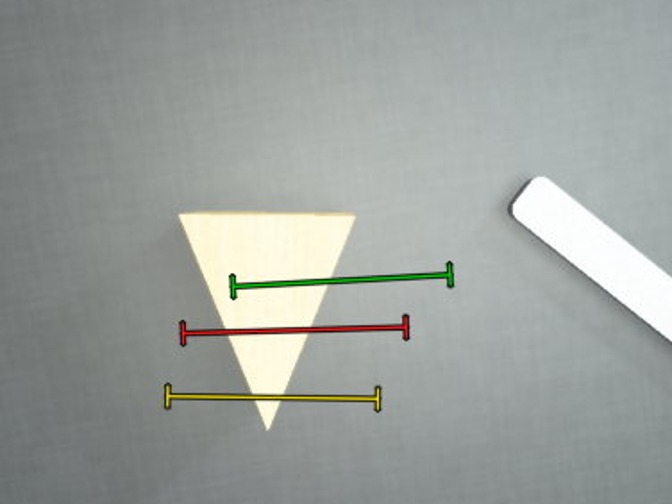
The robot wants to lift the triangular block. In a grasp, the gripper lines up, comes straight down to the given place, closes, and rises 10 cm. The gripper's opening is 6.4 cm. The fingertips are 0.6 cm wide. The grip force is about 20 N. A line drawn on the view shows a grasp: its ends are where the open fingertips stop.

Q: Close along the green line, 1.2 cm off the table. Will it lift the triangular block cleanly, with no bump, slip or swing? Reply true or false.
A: false
